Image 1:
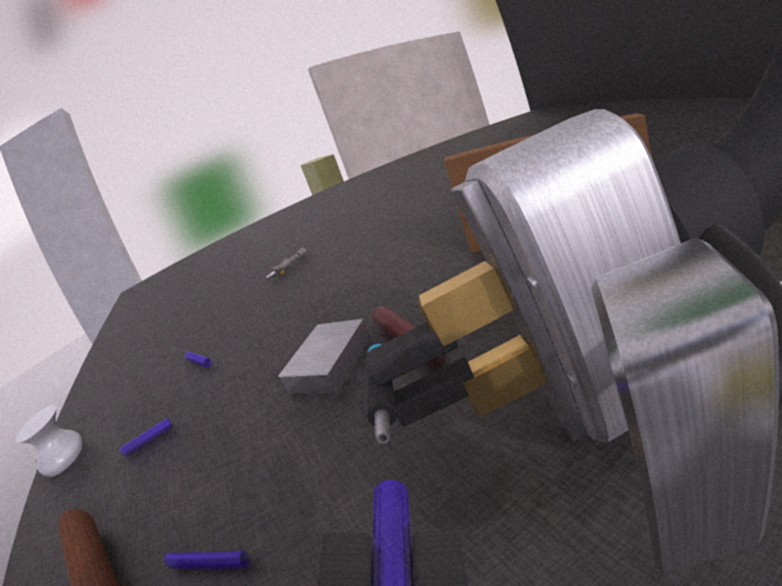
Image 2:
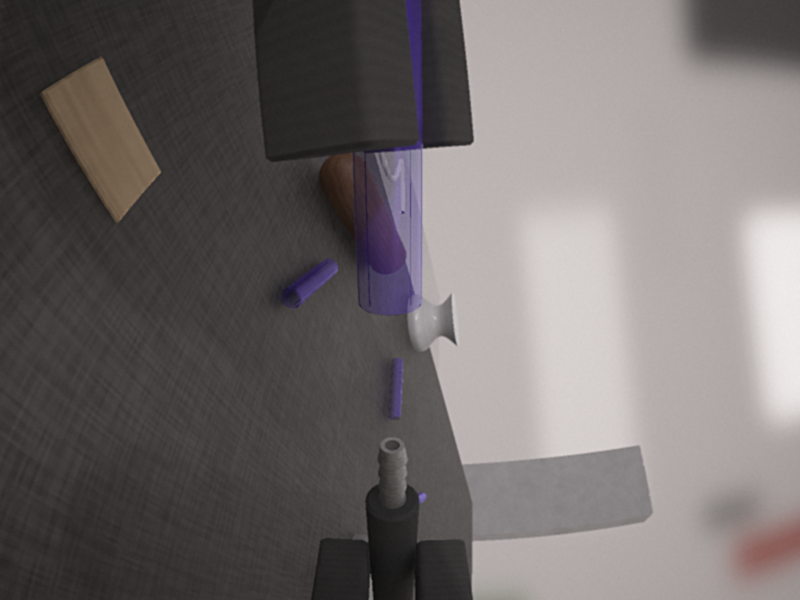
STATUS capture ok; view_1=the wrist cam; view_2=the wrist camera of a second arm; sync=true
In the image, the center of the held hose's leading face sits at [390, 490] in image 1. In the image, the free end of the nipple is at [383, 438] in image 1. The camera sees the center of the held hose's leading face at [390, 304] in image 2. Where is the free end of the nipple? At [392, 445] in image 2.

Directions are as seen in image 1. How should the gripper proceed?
Tilt the held hose's tail end 2° right and 2° closer to the camera, pivoting on its leading end. Move the held hose 1.0 mm left. Then guide it straight on.
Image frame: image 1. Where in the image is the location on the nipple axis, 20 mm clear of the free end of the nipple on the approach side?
[385, 482]
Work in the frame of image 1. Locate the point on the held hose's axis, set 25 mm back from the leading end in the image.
[392, 576]
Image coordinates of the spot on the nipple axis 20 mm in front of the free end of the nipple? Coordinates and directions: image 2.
[392, 327]
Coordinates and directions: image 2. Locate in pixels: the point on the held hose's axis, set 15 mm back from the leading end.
[387, 176]
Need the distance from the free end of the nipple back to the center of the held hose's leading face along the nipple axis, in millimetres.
23.6 mm
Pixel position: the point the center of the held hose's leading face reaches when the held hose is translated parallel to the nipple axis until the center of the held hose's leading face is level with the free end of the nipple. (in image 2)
[390, 449]
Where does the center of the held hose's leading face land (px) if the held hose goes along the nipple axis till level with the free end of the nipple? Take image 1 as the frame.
[386, 437]
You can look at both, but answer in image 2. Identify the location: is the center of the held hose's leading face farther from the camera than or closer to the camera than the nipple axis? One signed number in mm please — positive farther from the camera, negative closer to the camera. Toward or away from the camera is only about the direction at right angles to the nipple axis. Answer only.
-1.0
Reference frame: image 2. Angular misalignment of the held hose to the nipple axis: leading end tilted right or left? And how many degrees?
Right, 1°
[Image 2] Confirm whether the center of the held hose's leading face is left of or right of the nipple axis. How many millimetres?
Left, 0.3 mm
